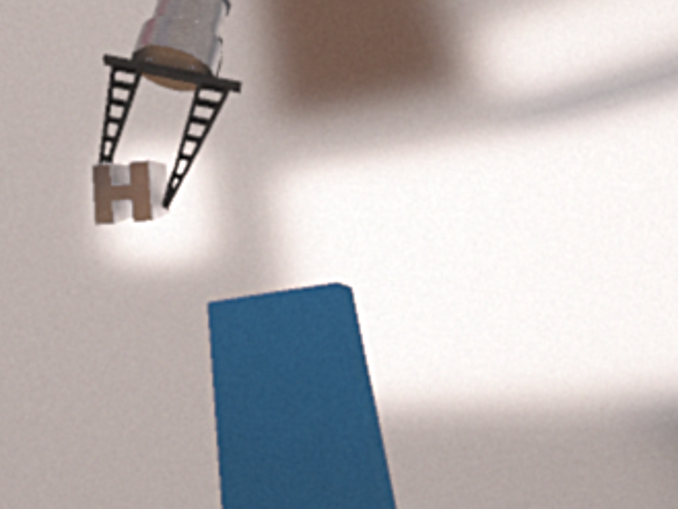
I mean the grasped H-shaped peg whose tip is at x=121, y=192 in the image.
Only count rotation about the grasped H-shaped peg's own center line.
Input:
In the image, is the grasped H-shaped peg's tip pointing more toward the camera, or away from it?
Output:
Toward
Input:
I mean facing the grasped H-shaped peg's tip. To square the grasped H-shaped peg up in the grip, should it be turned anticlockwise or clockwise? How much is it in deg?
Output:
Clockwise, 18°
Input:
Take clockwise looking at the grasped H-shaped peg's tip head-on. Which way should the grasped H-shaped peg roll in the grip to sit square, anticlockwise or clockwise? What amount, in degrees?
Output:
Clockwise, 18°
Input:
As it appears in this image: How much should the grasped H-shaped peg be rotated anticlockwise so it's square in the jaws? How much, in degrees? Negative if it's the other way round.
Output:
-18
